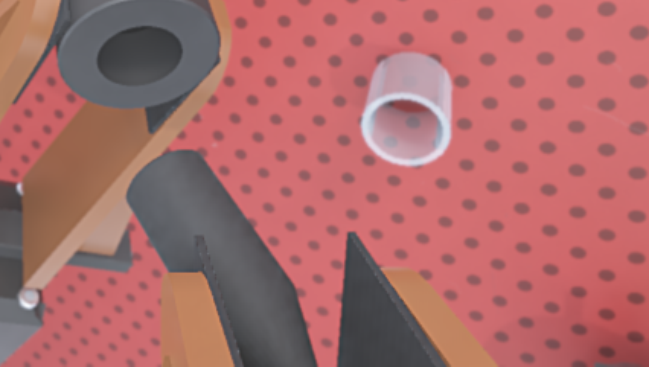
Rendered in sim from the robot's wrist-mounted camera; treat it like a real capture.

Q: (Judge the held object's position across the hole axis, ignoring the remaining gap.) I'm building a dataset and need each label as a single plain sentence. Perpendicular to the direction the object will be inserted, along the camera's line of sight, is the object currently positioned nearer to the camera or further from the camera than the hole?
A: It is positioned further from the camera.
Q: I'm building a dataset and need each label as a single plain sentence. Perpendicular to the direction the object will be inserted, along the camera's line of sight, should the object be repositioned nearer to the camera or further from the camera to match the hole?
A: It should be repositioned nearer to the camera.
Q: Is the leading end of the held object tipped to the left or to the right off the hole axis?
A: Left
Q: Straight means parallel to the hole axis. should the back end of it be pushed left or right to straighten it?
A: left
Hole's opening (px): (139, 57)
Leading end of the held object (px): (163, 177)
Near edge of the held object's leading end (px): (159, 155)
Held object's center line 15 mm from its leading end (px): (224, 271)
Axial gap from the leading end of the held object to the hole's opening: 21 mm
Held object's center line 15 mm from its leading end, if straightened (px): (185, 281)
